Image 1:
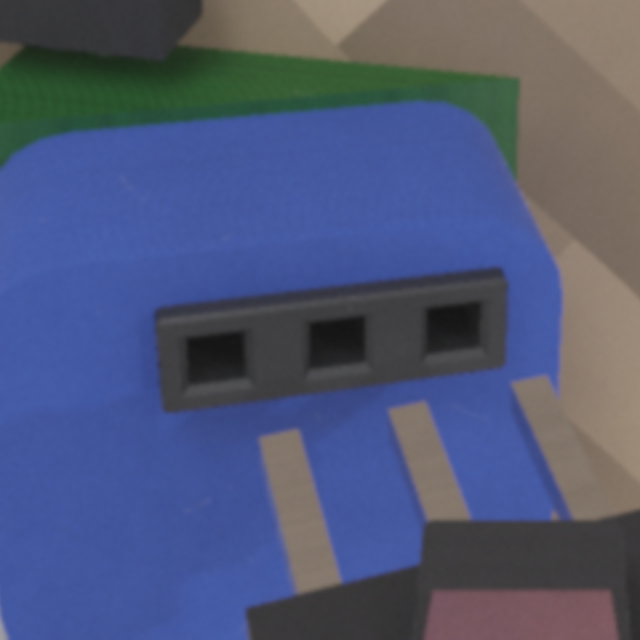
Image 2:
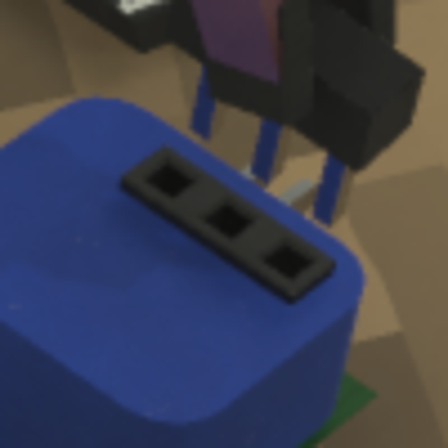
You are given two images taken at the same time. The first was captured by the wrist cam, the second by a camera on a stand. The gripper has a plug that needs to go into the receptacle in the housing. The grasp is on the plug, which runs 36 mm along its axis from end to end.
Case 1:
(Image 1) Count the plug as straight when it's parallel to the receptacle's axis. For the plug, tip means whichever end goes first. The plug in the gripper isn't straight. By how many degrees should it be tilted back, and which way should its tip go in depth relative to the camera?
7°, tip away from the camera
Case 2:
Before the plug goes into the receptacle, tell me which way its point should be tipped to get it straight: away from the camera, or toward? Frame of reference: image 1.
Away
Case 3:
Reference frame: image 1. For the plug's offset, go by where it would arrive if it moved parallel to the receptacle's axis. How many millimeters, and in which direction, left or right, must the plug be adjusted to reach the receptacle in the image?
5 mm, left
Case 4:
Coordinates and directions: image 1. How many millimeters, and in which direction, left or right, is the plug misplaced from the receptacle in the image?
5 mm, right
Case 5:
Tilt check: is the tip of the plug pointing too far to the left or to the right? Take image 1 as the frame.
left
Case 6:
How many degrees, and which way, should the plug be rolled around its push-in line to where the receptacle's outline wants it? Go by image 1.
2° clockwise.
